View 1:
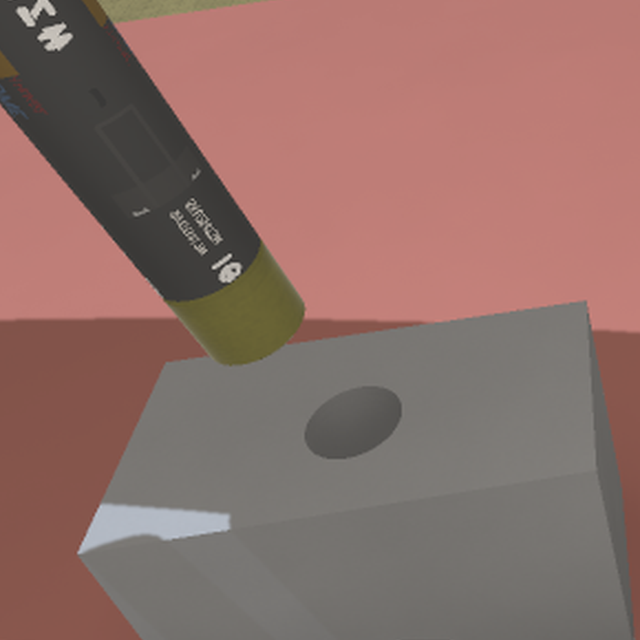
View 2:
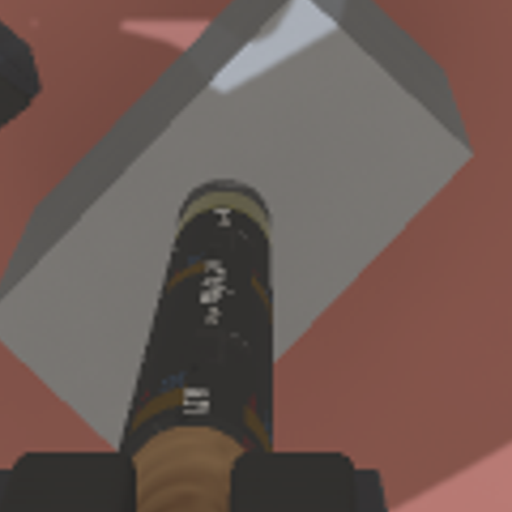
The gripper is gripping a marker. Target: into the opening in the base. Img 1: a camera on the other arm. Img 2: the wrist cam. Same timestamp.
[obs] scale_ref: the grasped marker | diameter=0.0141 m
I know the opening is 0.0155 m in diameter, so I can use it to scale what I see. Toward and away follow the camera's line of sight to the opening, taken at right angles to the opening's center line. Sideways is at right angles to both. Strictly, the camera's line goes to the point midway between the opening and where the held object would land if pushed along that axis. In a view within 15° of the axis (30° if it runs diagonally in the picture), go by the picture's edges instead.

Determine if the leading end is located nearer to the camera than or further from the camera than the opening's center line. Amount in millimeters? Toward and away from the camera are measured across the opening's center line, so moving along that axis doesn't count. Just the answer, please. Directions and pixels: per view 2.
Nearer, 6.9 mm
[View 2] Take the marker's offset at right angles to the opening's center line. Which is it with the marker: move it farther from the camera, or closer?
Move it farther from the camera, 6.9 mm.
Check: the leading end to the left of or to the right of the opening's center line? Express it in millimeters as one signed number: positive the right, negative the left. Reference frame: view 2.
0.3
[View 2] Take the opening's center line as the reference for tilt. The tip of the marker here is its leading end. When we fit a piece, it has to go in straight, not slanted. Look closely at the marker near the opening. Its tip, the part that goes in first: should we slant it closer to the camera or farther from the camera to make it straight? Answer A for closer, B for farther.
A
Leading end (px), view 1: [260, 330]
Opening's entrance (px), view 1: [353, 421]
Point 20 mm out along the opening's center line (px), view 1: [316, 331]
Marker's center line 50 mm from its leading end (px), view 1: [37, 37]
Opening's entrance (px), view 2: [224, 225]
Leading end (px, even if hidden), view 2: [224, 238]
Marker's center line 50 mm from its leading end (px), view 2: [213, 323]
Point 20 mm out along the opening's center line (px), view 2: [218, 271]
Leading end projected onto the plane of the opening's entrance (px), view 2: [230, 184]
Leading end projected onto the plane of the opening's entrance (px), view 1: [313, 445]
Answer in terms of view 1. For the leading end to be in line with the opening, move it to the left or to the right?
Right
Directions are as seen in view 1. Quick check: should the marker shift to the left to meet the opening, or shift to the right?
It should shift to the right.
